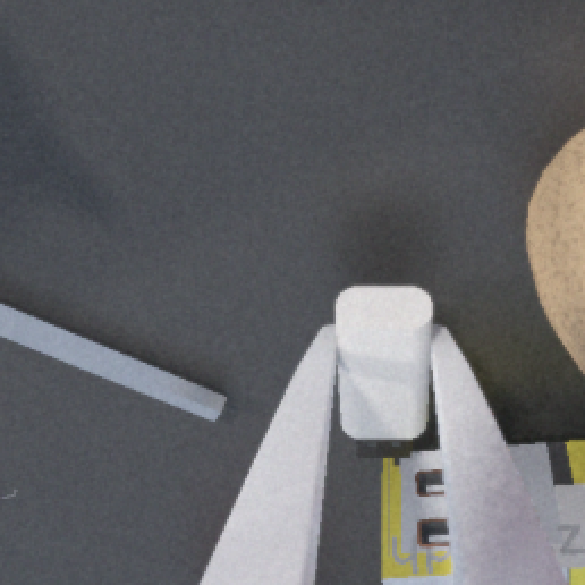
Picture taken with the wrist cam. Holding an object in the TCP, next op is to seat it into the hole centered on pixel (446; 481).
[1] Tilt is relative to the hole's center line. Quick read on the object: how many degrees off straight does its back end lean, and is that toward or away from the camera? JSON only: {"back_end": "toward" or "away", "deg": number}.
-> {"back_end": "toward", "deg": 7}

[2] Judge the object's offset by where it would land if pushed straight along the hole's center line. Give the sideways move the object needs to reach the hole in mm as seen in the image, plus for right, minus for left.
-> +12.9 mm

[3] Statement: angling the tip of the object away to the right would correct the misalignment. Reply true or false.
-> true

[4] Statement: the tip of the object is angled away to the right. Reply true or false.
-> false

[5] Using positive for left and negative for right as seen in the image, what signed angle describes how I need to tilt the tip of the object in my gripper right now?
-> -6°

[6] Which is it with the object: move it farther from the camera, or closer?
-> Move it closer to the camera, 4.7 mm.

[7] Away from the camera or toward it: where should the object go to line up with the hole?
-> Toward it
